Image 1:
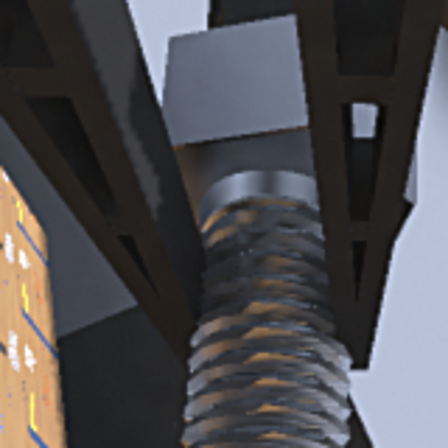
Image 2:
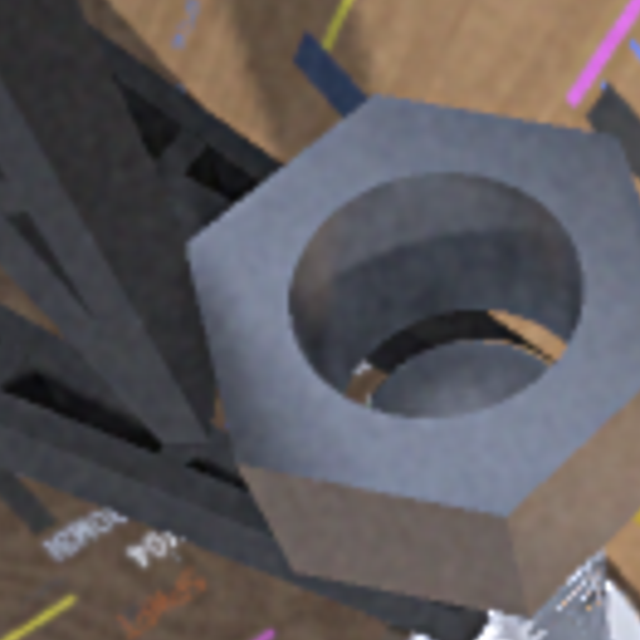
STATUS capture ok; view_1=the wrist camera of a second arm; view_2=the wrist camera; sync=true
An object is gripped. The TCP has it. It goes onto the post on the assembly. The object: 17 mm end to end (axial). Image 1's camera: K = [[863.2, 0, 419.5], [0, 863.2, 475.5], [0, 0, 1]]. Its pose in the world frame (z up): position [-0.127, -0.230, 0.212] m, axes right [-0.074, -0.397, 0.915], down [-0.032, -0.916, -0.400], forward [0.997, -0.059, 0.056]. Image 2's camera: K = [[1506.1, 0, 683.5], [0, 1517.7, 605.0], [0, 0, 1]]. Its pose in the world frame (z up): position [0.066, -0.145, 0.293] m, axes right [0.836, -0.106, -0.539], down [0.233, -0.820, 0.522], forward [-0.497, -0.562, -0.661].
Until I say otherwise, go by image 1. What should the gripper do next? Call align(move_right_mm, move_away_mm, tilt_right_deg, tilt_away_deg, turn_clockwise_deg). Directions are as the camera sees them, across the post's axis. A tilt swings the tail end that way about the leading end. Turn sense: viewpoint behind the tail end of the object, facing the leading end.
align(0.0, 0.0, 0, 0, 0)
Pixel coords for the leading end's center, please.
(279, 222)
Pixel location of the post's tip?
(278, 239)
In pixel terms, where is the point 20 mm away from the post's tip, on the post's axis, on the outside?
(285, 115)
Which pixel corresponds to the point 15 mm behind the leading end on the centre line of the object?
(284, 130)
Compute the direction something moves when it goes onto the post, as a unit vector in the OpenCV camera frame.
[0.01, 0.94, -0.33]
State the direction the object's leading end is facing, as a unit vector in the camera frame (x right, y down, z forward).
[0.01, 0.94, -0.33]
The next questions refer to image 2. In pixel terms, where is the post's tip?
(471, 434)
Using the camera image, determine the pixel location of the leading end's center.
(467, 418)
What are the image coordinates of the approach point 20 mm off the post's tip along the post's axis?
(435, 287)
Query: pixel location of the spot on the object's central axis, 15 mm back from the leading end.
(440, 307)
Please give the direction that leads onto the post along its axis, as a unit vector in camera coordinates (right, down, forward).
[0.00, 0.41, 0.91]
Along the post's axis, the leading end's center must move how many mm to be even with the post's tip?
2.6 mm
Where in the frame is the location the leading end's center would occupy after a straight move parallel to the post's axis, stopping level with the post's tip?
(471, 434)
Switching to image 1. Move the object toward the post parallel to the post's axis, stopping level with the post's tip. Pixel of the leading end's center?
(278, 239)
